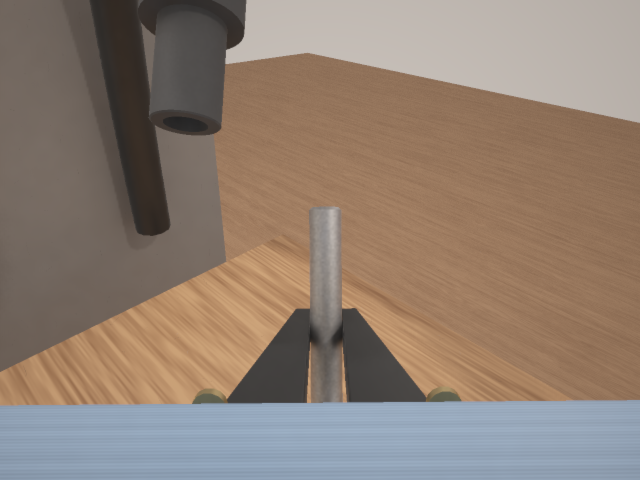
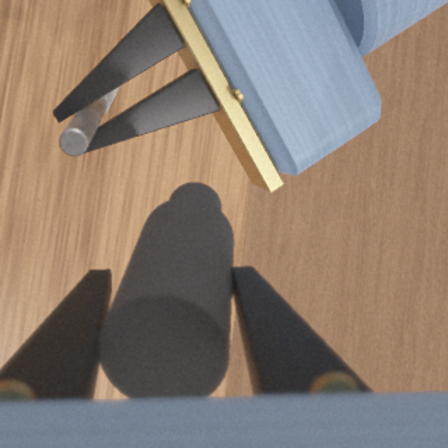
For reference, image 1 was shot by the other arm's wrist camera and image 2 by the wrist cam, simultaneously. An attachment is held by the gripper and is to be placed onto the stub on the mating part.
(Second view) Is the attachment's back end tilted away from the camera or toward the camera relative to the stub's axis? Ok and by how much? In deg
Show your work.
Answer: Leading end at (195, 207)
50 mm back along its center line: (173, 307)
If it were straight, that would be at (207, 303)
The difference has a component of 10.8 px away from the camera
At about 5.07 px/mm, that's 10.8 / 5.07 = 2.1 mm
Its back end leans asin(2.1 / 50) = 2° that way, so its leading end points toward the camera
Final answer: away, 2°
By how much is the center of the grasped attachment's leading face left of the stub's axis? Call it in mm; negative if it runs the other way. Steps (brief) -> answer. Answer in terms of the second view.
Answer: Leading end at (195, 207), stub at (73, 143)
Gap along the axis ≈ 15.6 mm
Pushed straight on, it lands at (192, 188)
Its miss has a component of 125.8 px right
Scale that way ≈ 3.63 px/mm
Offset = 125.8 / 3.63 = 34.7 mm
Final answer: -34.7
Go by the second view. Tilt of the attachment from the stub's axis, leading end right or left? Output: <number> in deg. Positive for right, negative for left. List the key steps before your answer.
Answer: Leading end at (195, 207)
50 mm back along its center line: (173, 307)
If it were straight, that would be at (207, 303)
The difference has a component of 32.2 px left
At about 5.58 px/mm, that's 32.2 / 5.58 = 5.8 mm
Its back end leans asin(5.8 / 50) = 7° that way, so its leading end points right
Final answer: +7
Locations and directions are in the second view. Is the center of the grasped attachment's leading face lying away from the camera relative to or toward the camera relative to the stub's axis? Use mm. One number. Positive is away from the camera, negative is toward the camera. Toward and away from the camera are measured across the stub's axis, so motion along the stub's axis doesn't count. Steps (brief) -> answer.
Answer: The second view: leading end at (195, 207), stub at (73, 143)
The first view: leading end at (185, 124), stub at (325, 207)
Let g be the gap along the axis, d the offset away from the second view's camera, and s the offset to the right in the second view
s ≈ 34.6 mm
In the second view it looks -1.9 mm out along the axis: 0.28 g + 0.89 d - 0.35 s = -1.9
In the first view it looks 16.6 mm out along the axis: 1.0 g - 0.03 d + 0.04 s = 16.6
Solving: g = 15.4 mm, d = 6.6 mm
Final answer: +6.6
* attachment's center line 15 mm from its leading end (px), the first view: (190, 52)
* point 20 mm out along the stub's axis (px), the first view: (324, 126)
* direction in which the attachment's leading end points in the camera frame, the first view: [-0.04, 0.99, -0.10]
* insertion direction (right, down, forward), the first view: [0.01, 1.00, 0.01]
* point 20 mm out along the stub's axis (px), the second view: (60, 163)
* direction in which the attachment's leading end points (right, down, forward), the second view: [0.09, -0.30, 0.95]
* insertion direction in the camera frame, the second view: [-0.03, -0.29, 0.96]
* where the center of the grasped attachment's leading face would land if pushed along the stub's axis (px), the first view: (186, 202)
